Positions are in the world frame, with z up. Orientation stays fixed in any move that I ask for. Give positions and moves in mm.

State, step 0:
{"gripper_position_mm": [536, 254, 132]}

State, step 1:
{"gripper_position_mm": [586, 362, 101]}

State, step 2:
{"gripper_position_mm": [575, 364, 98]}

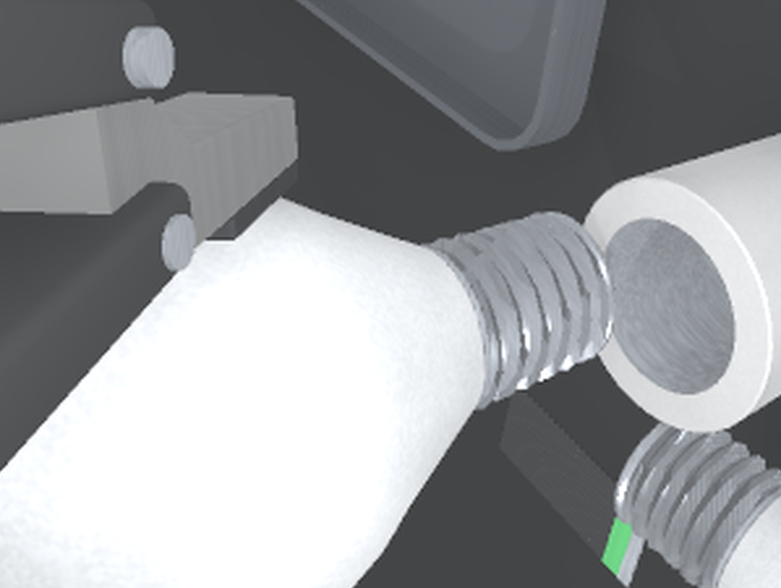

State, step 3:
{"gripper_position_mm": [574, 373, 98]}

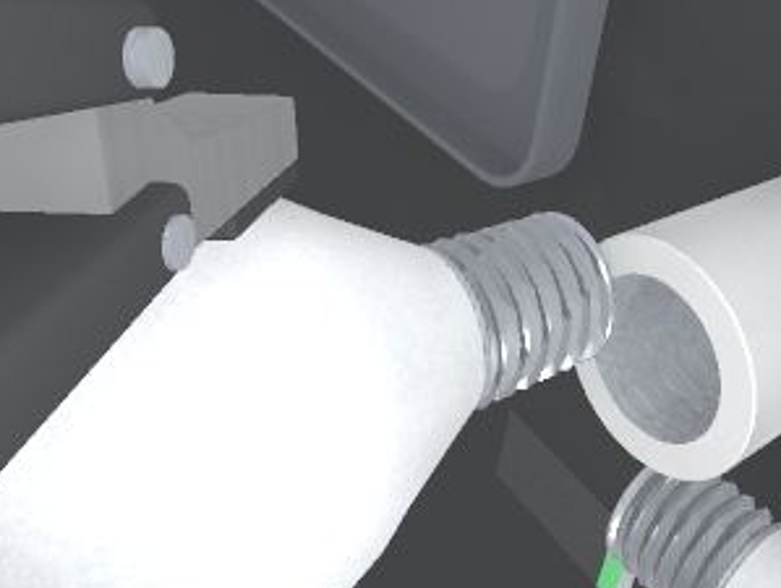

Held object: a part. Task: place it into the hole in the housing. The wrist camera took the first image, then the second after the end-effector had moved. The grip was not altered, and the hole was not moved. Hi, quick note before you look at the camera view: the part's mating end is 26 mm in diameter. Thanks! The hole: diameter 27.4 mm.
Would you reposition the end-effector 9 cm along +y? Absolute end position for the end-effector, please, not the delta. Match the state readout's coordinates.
[574, 463, 98]

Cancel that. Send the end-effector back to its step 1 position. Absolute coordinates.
[586, 362, 101]
